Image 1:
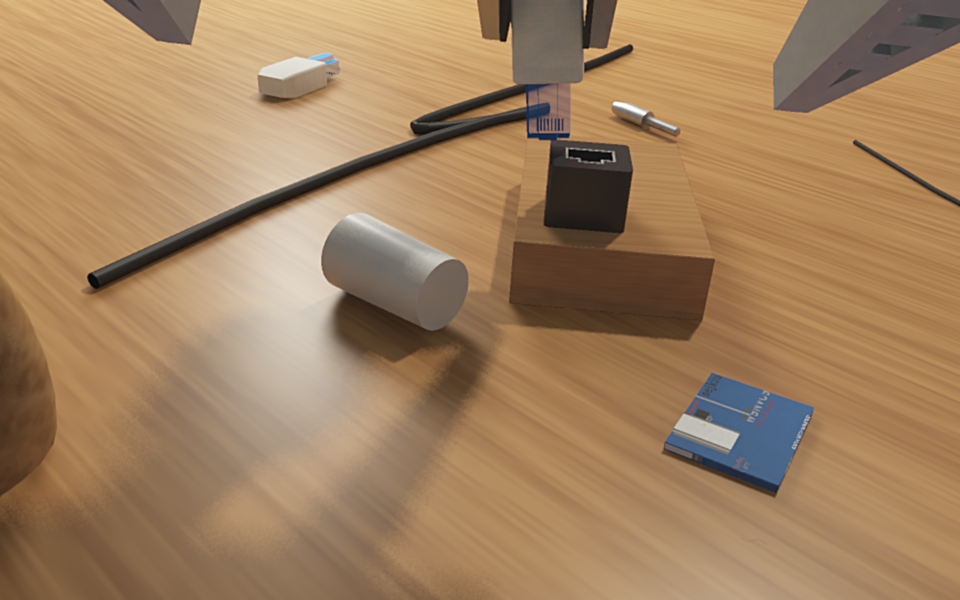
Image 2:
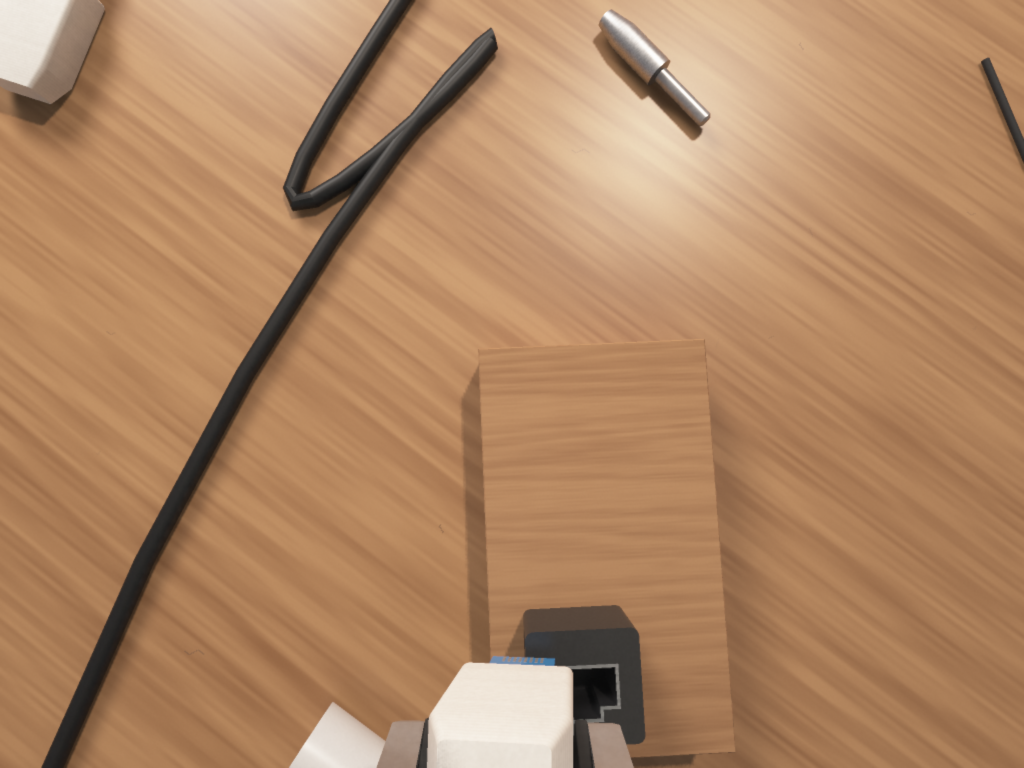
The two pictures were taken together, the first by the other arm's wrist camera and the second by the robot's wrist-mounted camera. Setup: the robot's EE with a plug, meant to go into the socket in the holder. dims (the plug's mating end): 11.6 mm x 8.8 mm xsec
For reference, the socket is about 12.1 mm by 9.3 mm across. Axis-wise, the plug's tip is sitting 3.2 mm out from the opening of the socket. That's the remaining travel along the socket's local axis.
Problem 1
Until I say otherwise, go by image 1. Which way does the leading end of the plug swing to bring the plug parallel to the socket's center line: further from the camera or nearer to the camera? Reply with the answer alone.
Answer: Further

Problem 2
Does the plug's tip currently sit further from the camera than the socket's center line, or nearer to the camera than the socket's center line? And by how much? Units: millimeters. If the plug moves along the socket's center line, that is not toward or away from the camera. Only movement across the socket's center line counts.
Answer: Further, 3.4 mm

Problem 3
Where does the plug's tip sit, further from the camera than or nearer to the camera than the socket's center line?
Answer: Further

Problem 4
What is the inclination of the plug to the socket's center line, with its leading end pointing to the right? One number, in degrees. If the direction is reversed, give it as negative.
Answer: 5.9

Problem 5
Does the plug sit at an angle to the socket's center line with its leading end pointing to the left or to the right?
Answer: Right

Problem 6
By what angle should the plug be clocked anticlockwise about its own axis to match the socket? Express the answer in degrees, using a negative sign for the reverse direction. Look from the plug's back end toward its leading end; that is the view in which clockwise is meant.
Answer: 3.3

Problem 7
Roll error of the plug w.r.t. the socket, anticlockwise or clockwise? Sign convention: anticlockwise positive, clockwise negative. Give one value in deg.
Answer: -3.3
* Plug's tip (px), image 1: [549, 135]
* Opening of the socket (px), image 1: [590, 154]
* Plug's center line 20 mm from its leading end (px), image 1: [548, 60]
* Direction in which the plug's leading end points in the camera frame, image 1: [0.04, 0.91, 0.41]
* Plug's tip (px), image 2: [523, 675]
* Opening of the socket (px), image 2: [584, 687]
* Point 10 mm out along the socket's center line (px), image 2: [591, 709]
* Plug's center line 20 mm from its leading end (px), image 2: [513, 710]
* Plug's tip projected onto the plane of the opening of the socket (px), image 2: [523, 669]
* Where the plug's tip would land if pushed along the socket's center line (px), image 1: [548, 146]
